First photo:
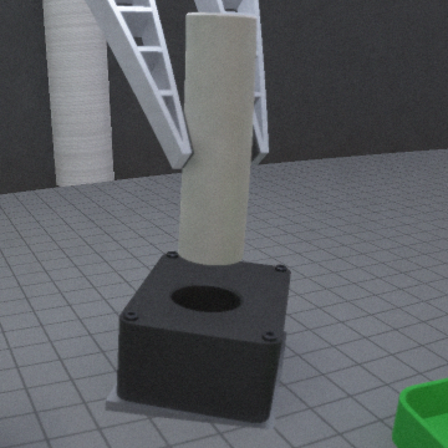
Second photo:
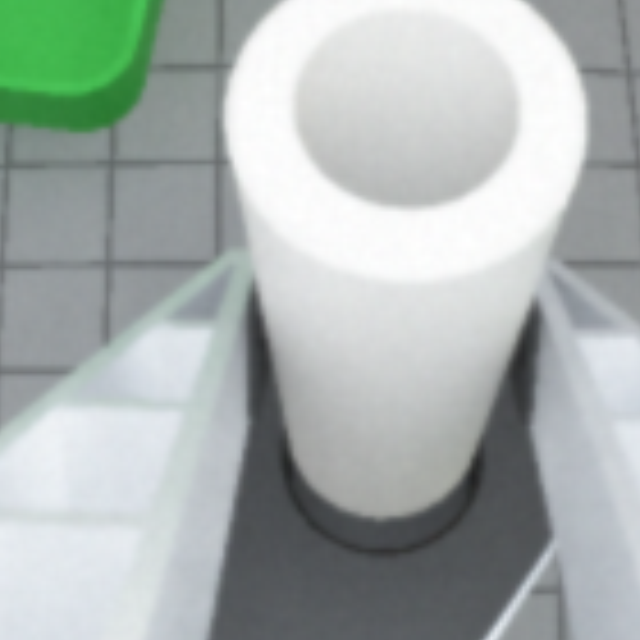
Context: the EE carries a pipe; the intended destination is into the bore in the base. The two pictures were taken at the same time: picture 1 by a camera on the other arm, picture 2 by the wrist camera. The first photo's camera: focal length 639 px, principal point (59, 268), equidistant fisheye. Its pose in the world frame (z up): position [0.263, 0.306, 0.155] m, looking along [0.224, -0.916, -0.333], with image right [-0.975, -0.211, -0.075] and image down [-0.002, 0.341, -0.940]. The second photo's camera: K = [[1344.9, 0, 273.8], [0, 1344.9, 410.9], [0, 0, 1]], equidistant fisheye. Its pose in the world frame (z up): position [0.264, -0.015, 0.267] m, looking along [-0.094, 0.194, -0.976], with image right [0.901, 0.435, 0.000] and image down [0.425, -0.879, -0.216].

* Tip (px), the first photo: (210, 253)
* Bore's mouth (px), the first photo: (206, 296)
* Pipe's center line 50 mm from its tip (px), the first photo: (217, 143)
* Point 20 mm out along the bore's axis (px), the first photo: (209, 255)
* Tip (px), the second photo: (383, 424)
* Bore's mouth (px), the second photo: (382, 454)
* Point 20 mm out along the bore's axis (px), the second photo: (385, 425)
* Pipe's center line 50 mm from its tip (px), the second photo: (391, 321)
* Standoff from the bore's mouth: 21 mm
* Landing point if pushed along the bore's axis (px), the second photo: (380, 454)
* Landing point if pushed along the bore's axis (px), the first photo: (207, 296)
